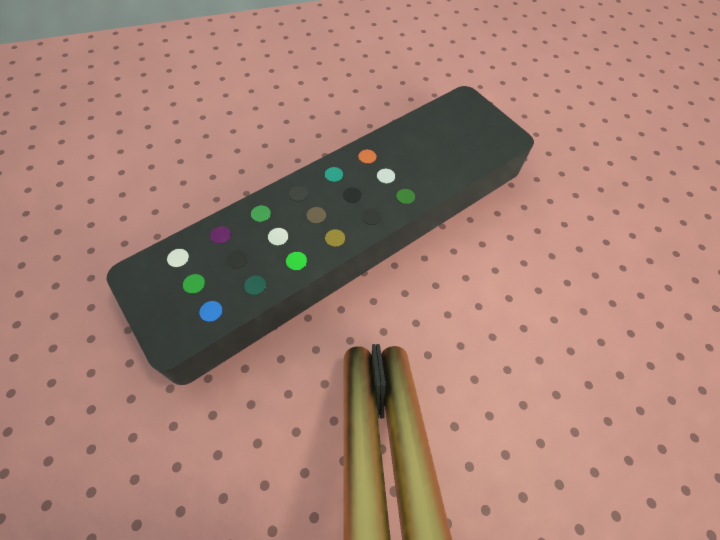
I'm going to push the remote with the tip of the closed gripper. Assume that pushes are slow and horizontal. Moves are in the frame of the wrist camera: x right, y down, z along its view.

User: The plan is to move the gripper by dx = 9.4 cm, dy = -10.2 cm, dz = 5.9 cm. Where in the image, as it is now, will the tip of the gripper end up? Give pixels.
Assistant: (573, 112)

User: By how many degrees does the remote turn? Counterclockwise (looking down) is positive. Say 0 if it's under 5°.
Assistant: 0

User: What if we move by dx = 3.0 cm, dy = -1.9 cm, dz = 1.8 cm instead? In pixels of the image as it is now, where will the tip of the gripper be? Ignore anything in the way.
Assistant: (455, 298)

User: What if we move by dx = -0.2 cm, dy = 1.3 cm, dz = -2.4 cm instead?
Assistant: (370, 424)

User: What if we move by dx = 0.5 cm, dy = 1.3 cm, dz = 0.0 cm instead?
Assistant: (389, 398)
